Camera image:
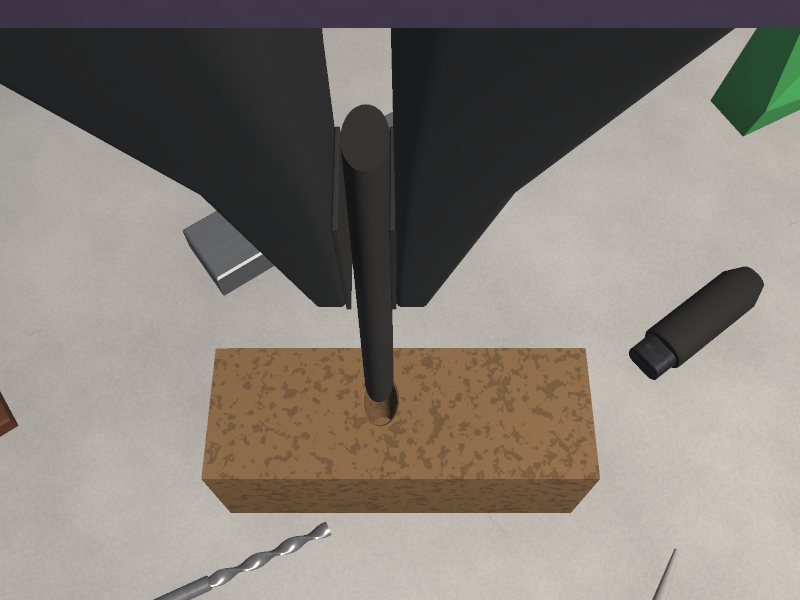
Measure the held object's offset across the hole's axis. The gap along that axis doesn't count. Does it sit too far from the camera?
Yes.
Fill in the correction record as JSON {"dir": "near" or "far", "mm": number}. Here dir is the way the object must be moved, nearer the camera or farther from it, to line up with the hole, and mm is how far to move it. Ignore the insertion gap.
{"dir": "near", "mm": 0.6}
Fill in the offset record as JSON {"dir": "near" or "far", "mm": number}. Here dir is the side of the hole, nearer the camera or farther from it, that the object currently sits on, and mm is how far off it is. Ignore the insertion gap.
{"dir": "far", "mm": 0.6}
